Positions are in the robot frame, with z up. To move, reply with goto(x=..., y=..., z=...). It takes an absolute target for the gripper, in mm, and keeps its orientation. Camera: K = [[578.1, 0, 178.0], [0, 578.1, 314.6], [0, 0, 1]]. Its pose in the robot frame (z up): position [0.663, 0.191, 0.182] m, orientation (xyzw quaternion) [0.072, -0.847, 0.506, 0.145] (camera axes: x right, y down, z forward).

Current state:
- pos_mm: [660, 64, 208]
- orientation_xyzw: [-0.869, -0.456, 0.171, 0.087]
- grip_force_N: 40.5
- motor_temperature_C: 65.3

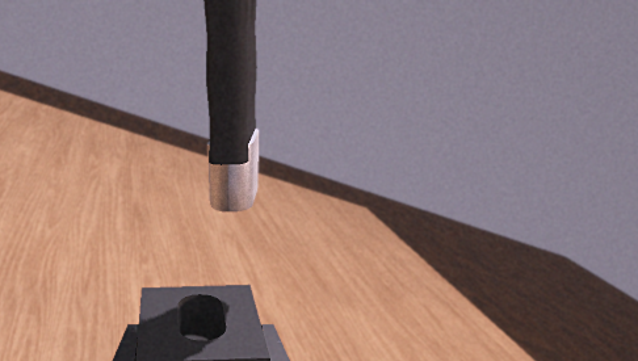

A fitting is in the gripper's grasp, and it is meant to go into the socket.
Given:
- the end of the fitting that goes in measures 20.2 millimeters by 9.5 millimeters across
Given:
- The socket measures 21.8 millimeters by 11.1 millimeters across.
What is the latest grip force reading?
40.5 N
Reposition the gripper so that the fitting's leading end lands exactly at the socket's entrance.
goto(x=658, y=69, z=180)
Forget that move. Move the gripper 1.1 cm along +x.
goto(x=671, y=64, z=208)
